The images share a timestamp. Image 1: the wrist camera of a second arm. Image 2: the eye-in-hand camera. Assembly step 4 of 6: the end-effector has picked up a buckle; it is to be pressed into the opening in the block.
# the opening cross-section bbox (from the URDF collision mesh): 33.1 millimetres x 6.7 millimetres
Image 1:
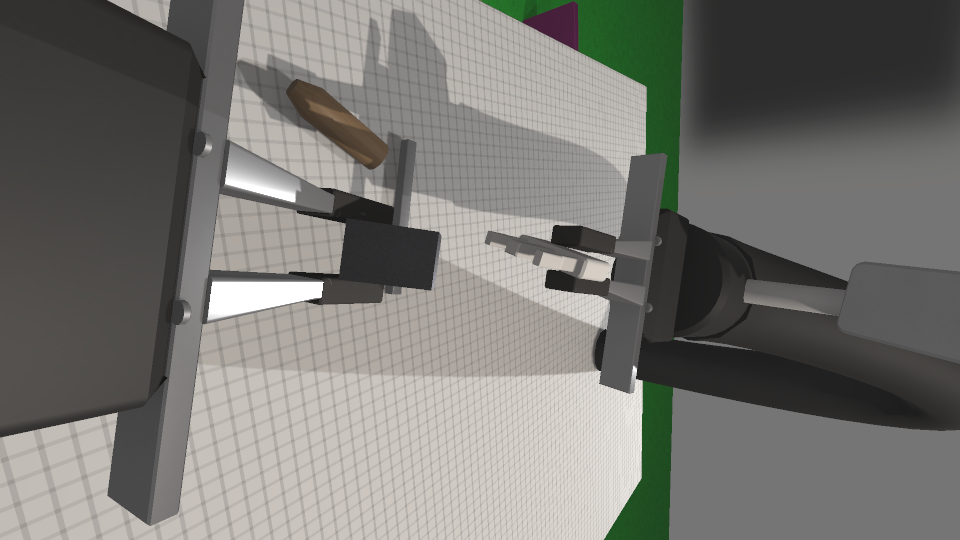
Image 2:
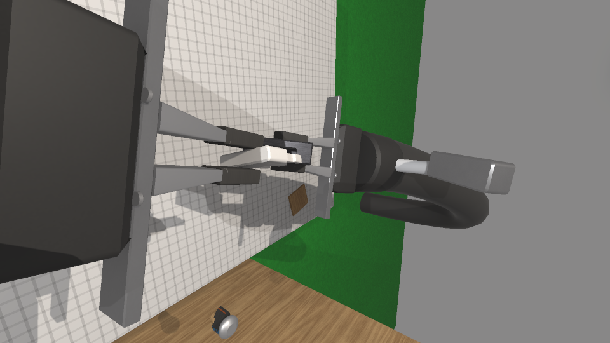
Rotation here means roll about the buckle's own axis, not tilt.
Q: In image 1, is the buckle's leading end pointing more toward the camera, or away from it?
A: toward

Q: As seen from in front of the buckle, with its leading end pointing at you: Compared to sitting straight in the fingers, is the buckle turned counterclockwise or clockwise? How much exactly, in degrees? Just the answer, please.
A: clockwise, 13°
